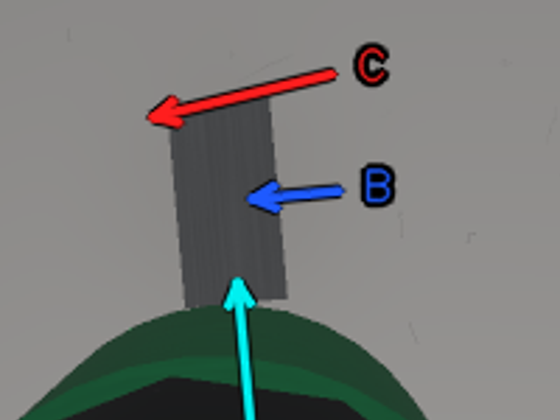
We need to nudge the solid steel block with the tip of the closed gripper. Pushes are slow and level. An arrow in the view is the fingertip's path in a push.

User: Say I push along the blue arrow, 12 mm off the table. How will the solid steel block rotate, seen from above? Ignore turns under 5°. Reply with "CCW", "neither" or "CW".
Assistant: neither
